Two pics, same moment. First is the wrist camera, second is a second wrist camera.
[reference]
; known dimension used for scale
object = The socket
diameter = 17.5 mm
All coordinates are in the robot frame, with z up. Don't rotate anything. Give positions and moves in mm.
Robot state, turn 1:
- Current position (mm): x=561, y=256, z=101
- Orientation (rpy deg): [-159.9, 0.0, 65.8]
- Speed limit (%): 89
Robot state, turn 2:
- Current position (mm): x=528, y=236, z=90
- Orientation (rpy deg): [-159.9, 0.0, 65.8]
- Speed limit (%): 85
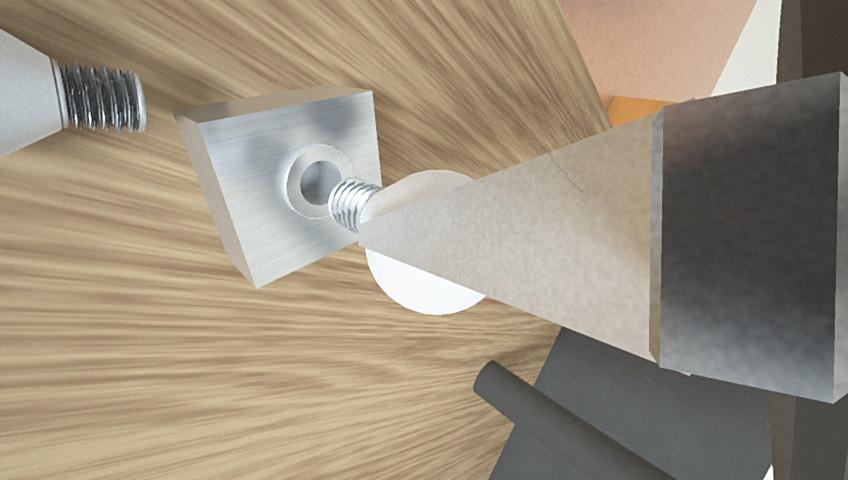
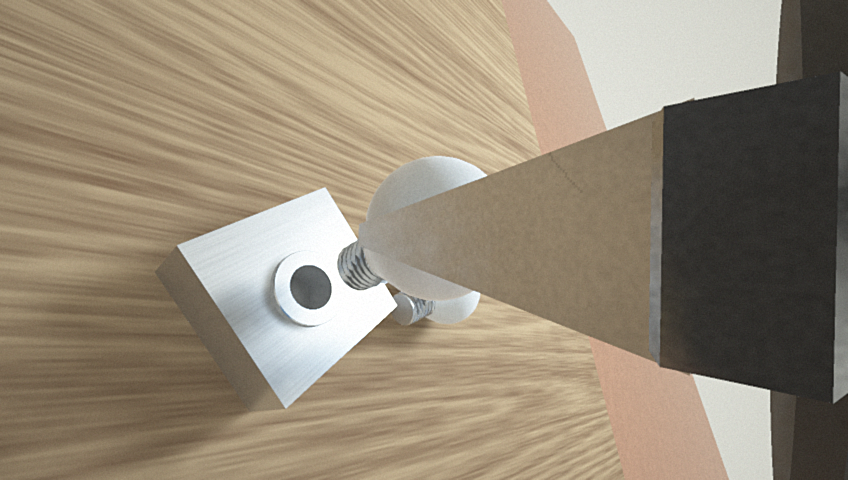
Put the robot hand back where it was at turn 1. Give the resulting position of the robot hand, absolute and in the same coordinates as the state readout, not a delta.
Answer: x=561, y=256, z=101
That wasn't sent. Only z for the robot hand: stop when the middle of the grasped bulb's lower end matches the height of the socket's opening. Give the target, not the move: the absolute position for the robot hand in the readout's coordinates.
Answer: x=528, y=236, z=66
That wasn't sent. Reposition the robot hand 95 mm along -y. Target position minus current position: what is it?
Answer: x=0, y=-95, z=0
